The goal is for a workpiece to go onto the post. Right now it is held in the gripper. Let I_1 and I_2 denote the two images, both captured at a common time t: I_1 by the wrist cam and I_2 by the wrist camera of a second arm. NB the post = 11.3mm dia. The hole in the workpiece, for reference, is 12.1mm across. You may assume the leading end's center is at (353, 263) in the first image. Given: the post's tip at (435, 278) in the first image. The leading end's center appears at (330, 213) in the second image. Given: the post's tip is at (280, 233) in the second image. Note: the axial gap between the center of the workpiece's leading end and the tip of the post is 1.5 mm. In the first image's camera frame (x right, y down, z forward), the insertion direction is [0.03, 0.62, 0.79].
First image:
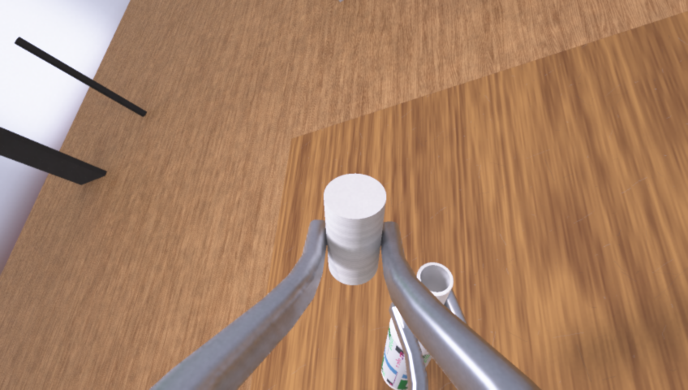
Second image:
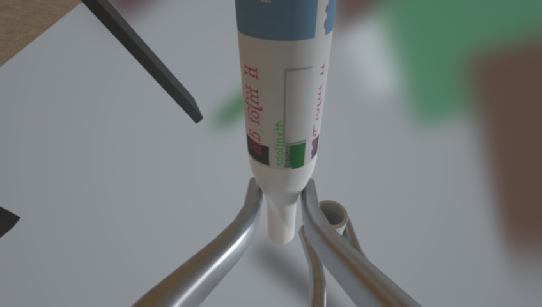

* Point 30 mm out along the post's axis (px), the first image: (455, 223)
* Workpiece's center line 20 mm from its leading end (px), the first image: (354, 223)
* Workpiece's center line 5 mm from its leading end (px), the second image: (328, 219)
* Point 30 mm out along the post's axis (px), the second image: (280, 269)
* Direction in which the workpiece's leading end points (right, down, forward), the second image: [0.05, -0.72, -0.69]
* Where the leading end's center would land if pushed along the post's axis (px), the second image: (331, 211)
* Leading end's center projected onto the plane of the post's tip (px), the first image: (353, 265)

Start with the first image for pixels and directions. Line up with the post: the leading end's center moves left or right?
Right

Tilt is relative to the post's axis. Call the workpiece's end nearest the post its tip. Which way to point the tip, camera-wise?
Away from the camera.

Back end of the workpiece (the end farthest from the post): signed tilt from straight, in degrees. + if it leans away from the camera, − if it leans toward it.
5.0°

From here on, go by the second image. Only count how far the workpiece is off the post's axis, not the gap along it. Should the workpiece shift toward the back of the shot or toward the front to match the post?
Toward the front

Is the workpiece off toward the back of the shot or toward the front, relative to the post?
Toward the back
